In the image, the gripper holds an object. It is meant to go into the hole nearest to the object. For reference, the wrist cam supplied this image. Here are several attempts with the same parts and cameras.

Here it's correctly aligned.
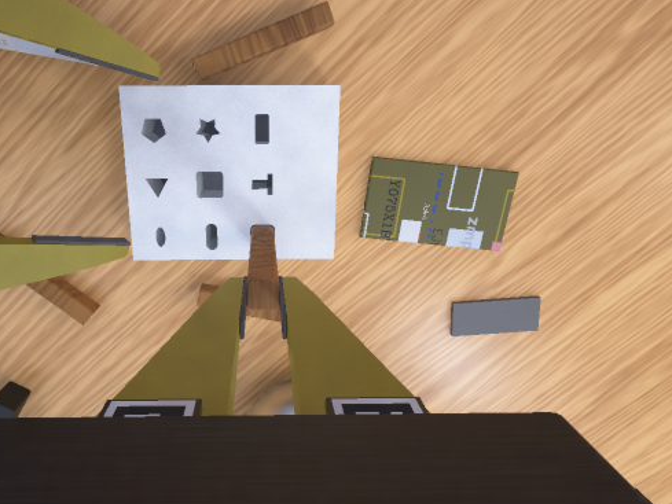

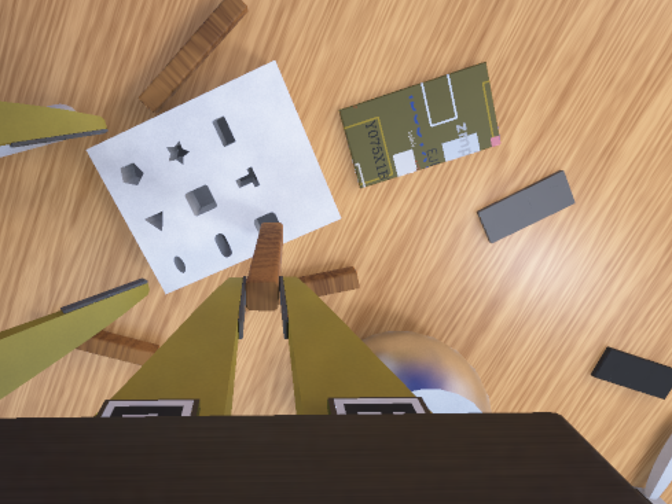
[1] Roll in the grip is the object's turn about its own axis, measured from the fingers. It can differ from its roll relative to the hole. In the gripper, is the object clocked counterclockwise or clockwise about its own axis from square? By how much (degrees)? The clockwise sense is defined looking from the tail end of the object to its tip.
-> counterclockwise, 1°
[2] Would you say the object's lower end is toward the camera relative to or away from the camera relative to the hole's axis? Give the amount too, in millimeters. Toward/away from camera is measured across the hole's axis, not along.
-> away, 1 mm
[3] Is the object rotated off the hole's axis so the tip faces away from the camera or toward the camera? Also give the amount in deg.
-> toward, 1°
